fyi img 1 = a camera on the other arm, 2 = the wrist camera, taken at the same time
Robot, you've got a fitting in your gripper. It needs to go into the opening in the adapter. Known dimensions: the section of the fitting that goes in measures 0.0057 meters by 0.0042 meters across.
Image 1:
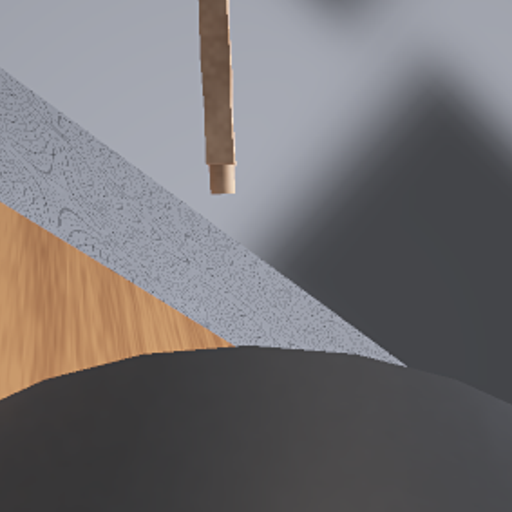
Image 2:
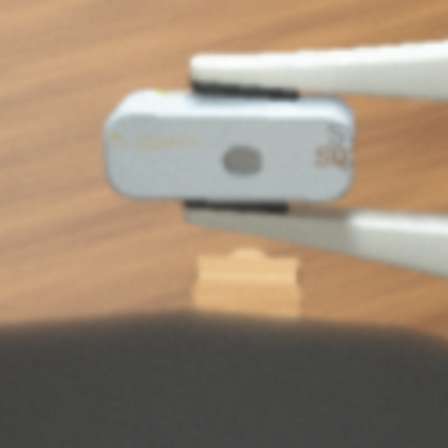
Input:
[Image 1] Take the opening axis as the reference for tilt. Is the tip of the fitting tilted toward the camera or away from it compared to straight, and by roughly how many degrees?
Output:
Away from the camera, 4°

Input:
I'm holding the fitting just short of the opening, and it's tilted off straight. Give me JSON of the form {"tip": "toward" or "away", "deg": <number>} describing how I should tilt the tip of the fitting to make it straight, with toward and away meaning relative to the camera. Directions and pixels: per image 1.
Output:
{"tip": "toward", "deg": 4}

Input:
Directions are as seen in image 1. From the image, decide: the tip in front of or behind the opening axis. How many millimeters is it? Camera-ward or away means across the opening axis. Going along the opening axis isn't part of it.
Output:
3.5 mm in front

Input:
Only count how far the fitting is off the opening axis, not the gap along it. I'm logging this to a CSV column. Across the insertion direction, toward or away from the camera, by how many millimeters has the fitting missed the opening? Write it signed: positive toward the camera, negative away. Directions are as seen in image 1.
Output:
3.5
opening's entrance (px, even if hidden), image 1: (270, 367)
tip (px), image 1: (223, 193)
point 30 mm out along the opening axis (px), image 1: (266, 202)
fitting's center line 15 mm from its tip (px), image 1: (218, 101)
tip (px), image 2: (248, 263)
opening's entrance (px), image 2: (242, 161)
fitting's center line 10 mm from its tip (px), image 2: (247, 285)
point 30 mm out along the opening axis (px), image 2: (225, 207)
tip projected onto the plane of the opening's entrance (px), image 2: (263, 208)
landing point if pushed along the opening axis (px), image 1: (228, 372)

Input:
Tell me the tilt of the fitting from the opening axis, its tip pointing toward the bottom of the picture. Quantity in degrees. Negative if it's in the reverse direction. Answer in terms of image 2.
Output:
-1
